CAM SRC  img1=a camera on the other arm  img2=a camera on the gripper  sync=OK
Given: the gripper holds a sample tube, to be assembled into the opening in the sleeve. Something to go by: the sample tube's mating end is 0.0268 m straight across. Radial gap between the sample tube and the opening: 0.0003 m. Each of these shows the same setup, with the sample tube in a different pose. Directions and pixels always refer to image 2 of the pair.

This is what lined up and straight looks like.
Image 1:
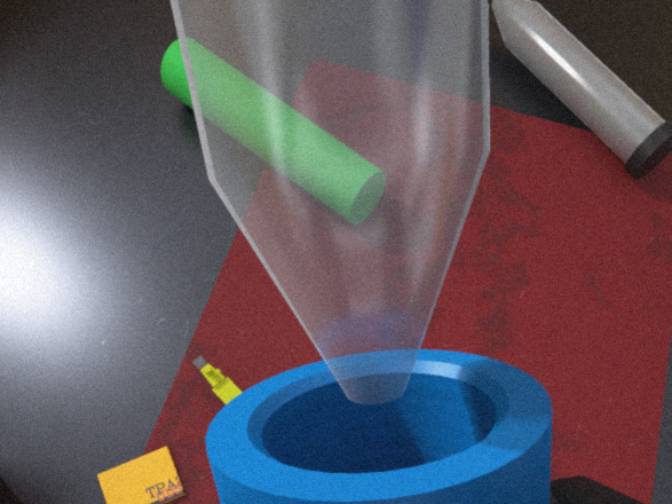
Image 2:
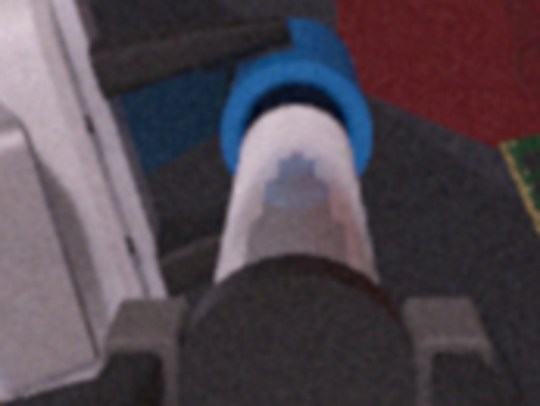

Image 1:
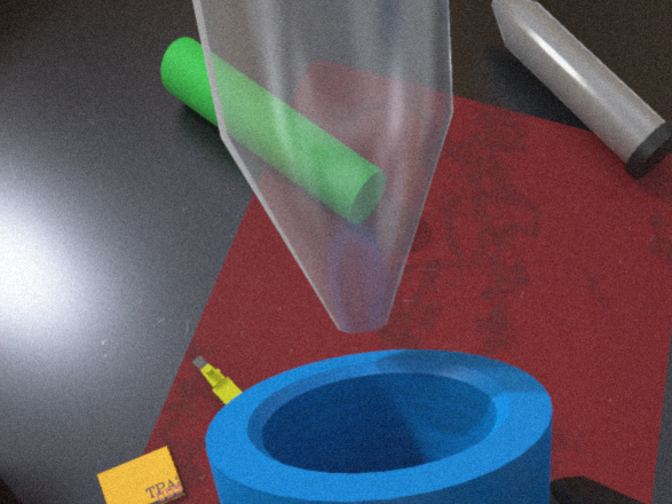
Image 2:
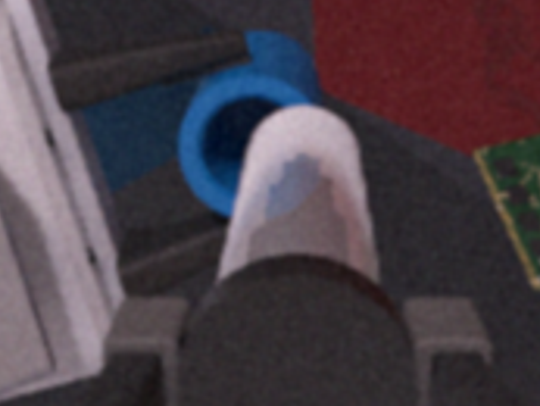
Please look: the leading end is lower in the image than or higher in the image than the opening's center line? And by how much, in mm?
4.4 mm higher
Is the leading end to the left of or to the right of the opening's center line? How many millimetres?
13.5 mm right

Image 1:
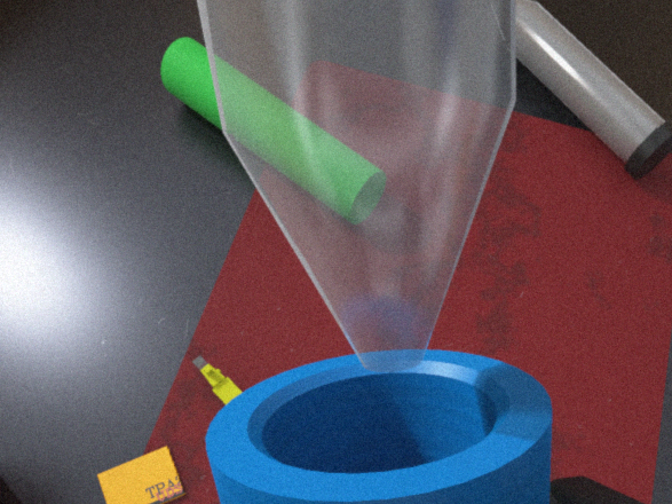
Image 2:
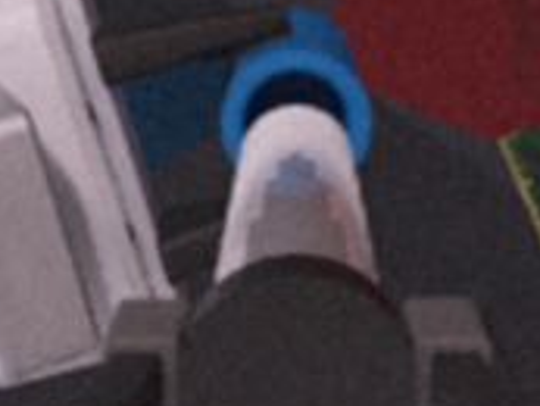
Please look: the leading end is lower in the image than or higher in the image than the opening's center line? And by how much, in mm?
2.3 mm lower
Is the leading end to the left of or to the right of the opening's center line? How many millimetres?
0.1 mm right

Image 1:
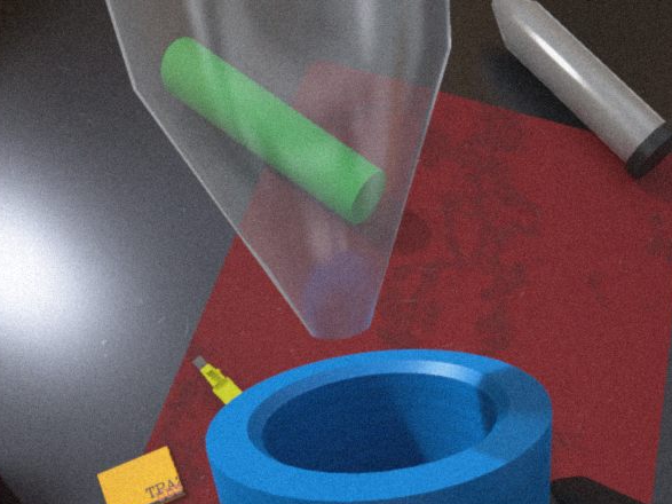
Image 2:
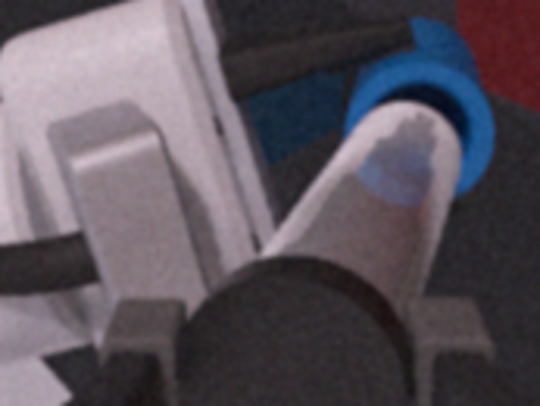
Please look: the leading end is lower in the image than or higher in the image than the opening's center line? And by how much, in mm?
3.0 mm higher
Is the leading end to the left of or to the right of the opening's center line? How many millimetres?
0.7 mm left
